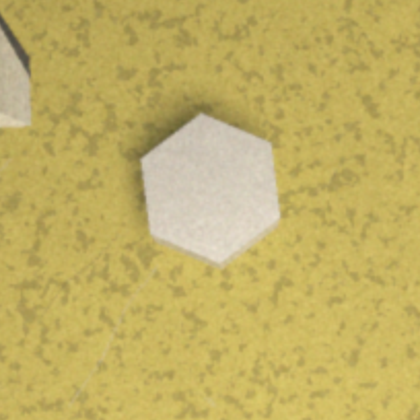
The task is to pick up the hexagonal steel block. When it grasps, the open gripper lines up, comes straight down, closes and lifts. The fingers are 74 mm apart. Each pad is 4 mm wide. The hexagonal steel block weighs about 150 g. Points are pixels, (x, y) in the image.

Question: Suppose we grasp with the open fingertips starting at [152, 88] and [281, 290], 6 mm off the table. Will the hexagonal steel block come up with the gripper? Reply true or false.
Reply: true
